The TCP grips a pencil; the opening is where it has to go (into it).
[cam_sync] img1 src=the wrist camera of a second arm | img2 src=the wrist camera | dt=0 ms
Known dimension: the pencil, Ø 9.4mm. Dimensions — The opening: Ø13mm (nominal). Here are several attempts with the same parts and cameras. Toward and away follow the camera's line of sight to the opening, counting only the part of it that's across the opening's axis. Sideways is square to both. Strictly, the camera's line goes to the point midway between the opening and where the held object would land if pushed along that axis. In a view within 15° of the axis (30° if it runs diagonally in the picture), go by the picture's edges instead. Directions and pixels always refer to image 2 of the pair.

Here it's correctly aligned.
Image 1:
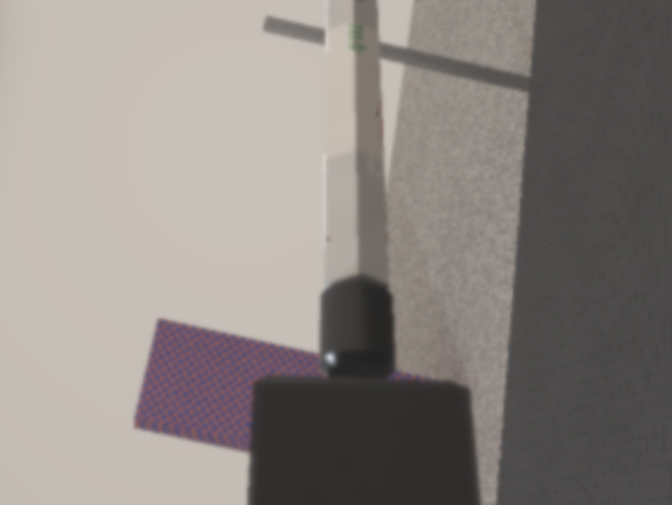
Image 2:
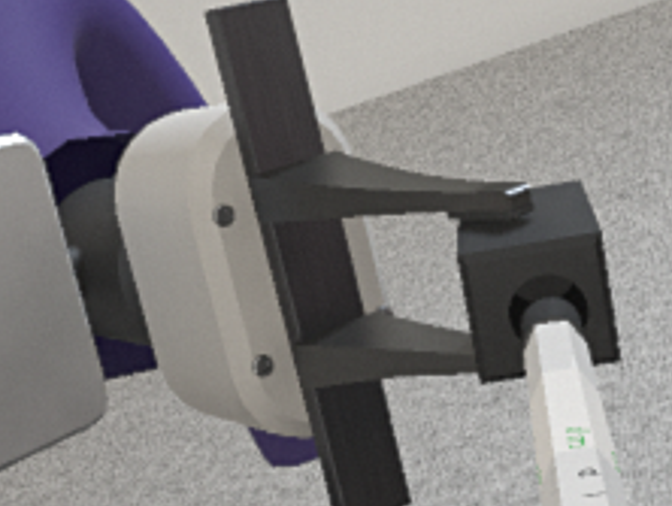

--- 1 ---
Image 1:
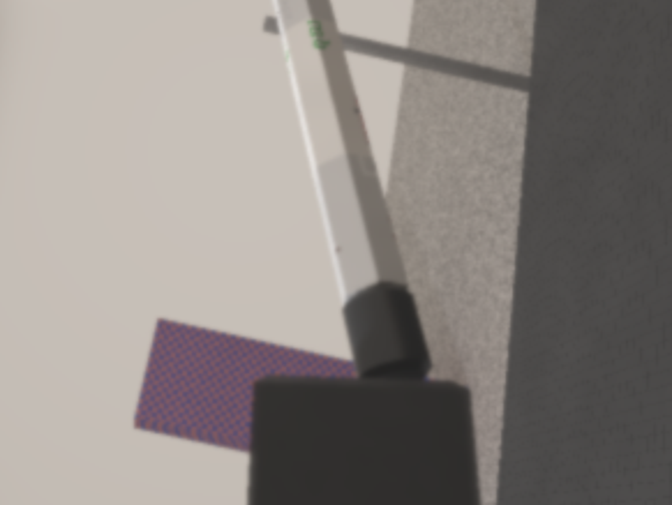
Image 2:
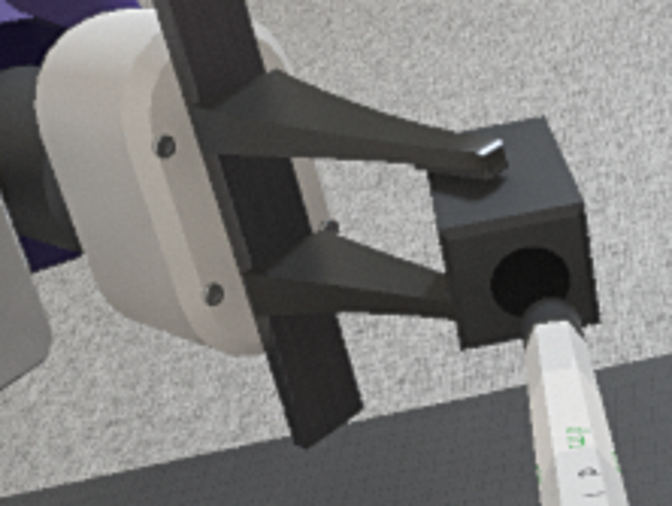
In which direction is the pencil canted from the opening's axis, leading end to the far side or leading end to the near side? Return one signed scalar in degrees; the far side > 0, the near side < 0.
+12
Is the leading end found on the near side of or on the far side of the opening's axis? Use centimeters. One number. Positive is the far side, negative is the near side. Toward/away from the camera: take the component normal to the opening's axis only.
+0.50
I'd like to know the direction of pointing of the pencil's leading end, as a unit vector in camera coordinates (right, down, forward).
[0.01, -0.21, 0.98]

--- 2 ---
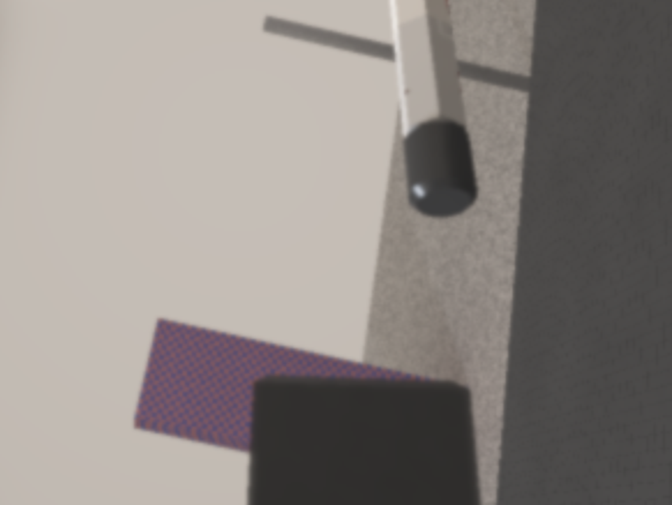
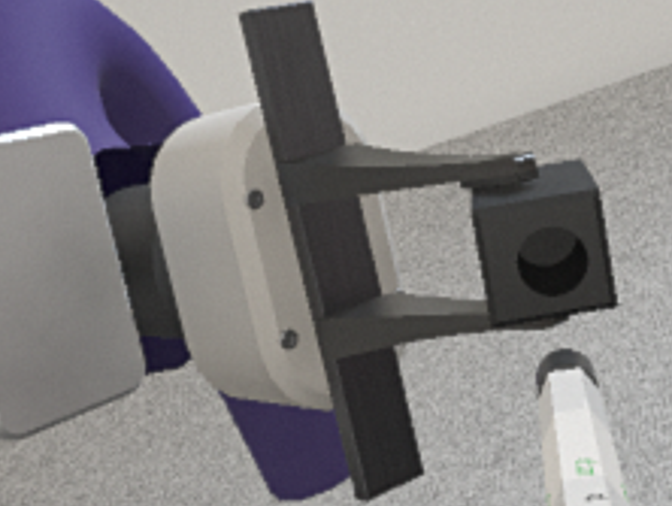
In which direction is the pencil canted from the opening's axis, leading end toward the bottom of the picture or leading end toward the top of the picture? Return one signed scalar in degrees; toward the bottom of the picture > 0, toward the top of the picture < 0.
+2
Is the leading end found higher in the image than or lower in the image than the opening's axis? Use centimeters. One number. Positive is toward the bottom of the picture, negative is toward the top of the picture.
+1.18
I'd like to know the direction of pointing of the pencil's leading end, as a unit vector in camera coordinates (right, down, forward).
[0.03, -0.12, 0.99]

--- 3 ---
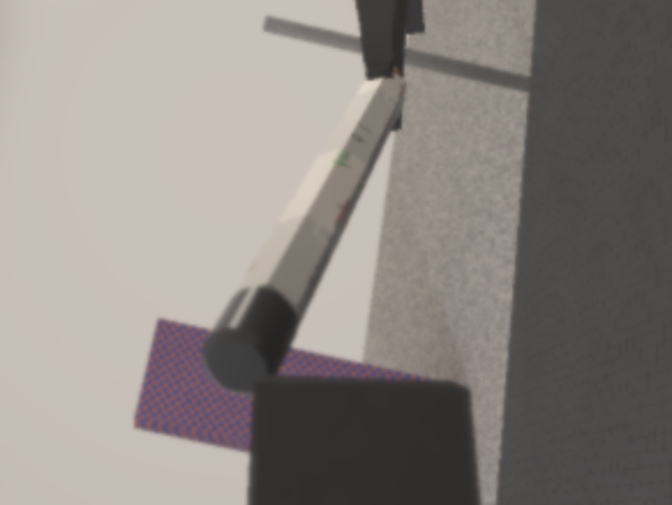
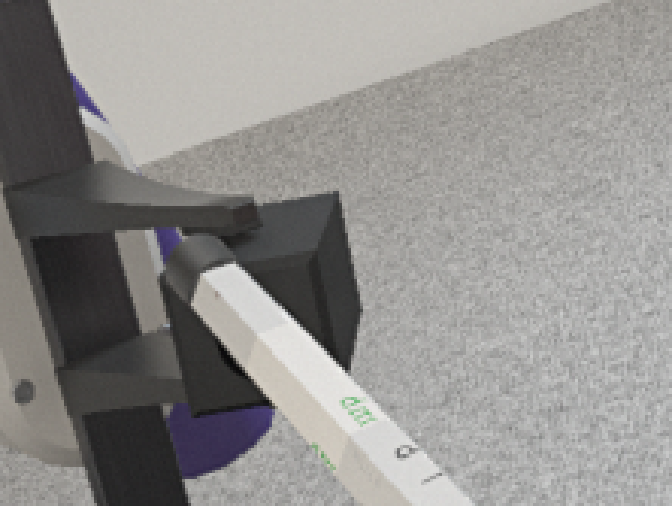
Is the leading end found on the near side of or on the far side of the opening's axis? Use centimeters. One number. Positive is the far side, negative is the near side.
-0.69
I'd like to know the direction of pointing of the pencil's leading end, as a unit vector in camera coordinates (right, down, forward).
[-0.52, -0.33, 0.79]

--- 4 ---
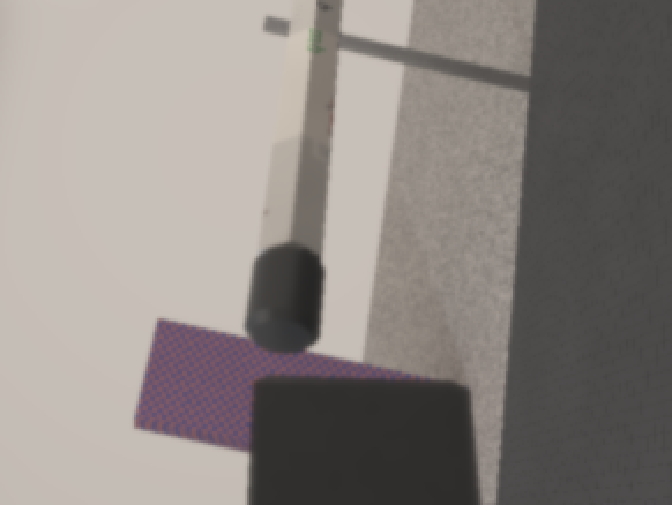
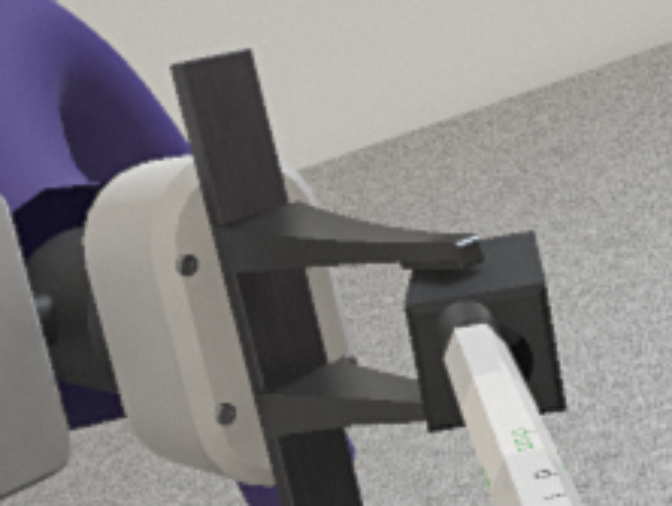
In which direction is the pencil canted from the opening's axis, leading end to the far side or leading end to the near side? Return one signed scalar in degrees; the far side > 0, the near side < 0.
-2
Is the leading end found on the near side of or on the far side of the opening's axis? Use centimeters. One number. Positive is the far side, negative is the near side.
-0.86
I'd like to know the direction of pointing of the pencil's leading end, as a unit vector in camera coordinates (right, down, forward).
[-0.13, -0.21, 0.97]

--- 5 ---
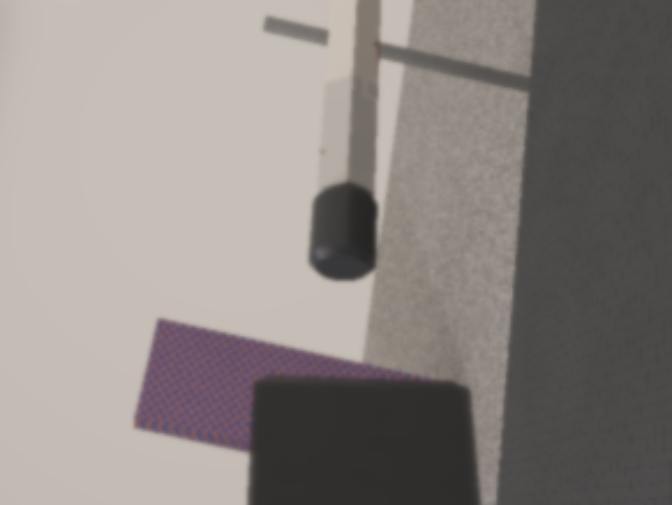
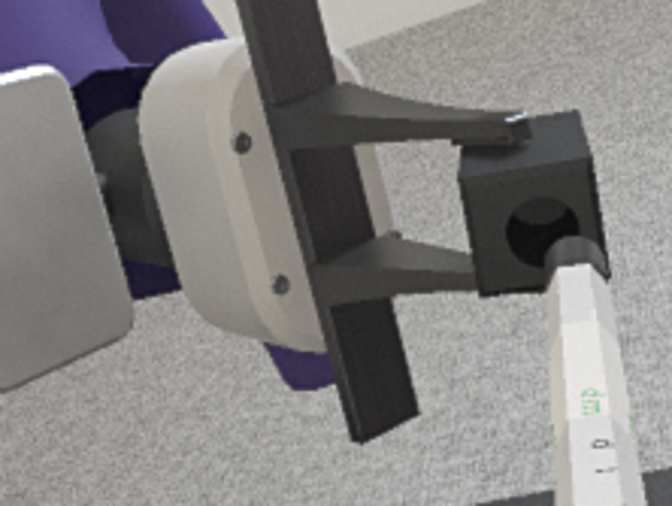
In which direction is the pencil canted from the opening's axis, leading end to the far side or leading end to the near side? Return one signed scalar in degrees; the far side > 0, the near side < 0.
-3
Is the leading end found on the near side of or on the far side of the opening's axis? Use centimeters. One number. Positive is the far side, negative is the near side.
-0.17
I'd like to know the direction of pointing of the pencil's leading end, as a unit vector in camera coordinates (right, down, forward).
[0.05, -0.32, 0.95]
